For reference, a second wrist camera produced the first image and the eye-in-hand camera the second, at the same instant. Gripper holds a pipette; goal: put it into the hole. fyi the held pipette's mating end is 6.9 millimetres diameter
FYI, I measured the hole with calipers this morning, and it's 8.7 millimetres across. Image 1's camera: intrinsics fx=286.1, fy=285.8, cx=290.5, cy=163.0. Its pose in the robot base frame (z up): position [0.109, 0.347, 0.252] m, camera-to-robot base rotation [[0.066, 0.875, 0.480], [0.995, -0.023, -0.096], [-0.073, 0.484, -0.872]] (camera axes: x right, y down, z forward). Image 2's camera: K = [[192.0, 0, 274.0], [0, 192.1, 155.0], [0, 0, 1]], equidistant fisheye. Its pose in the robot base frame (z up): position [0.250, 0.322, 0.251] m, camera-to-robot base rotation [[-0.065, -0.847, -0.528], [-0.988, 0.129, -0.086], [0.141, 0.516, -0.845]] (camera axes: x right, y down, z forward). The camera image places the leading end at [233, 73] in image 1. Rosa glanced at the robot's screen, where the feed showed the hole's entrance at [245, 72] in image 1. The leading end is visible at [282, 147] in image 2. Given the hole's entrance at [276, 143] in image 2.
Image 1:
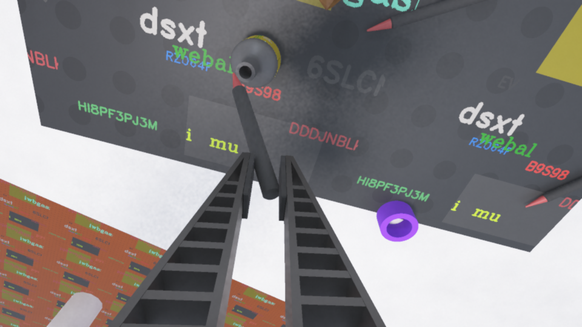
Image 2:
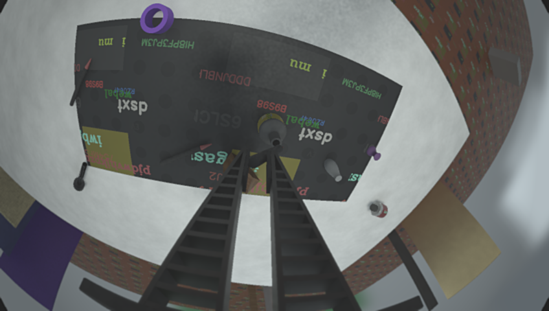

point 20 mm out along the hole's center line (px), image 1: [238, 79]
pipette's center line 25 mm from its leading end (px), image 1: [241, 97]
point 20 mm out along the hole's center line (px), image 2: [279, 151]
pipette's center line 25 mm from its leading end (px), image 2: [277, 149]
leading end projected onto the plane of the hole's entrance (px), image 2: [281, 143]
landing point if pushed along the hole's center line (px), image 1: [236, 70]
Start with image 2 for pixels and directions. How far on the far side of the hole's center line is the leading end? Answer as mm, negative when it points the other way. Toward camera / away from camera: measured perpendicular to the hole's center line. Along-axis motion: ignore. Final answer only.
+2.6
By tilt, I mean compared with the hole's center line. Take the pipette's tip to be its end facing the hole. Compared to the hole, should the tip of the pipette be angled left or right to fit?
Left.
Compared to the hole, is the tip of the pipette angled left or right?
Right.
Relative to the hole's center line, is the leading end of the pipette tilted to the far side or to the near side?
far side
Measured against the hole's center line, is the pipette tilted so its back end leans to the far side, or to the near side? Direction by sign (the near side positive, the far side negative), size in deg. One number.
+29
